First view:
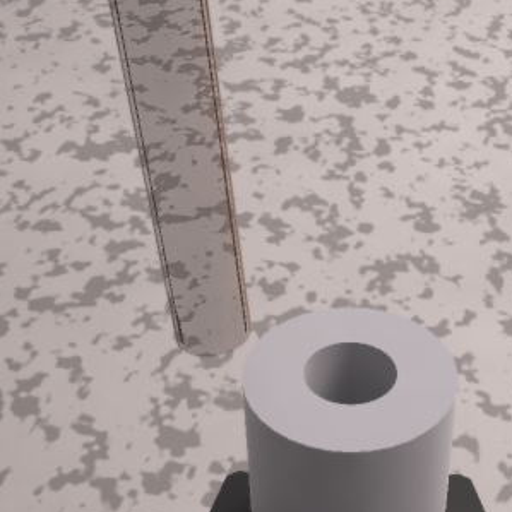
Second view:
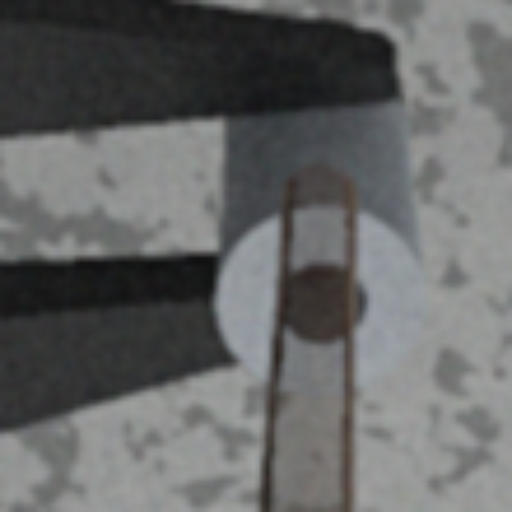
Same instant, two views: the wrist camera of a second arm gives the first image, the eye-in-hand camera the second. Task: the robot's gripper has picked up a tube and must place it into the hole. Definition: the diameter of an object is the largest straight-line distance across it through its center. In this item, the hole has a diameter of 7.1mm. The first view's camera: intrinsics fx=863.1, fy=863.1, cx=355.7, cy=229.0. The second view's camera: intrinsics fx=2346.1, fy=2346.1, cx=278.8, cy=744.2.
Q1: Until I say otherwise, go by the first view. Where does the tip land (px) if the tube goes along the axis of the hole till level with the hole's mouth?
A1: (216, 364)
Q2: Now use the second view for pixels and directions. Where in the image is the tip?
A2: (319, 199)
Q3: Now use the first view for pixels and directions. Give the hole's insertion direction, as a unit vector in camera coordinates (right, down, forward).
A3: [-0.01, 0.85, 0.53]
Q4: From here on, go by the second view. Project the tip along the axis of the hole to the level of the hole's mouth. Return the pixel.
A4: (319, 180)
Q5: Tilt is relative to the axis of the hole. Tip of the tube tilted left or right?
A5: Right
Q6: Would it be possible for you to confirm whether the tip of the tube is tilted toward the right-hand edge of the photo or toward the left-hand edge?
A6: It is tilted toward the right-hand edge.
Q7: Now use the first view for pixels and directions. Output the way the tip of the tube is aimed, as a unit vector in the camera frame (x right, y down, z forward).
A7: [0.04, 0.83, 0.55]
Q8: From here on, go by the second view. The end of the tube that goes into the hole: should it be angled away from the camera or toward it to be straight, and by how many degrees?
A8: Toward the camera, 3°
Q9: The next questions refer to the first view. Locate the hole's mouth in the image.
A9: (350, 372)
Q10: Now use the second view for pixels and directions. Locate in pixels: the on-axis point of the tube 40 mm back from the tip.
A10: (308, 462)
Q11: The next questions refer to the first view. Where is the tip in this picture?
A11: (213, 331)
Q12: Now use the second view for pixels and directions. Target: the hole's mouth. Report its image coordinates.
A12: (321, 303)
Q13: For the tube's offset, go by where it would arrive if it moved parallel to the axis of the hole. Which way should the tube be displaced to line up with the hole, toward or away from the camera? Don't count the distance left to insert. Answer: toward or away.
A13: away
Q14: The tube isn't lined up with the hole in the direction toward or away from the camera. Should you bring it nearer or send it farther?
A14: Farther
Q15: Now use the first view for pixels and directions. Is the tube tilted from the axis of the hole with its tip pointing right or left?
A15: right
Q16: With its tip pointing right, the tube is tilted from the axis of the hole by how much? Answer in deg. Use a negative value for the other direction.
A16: 3
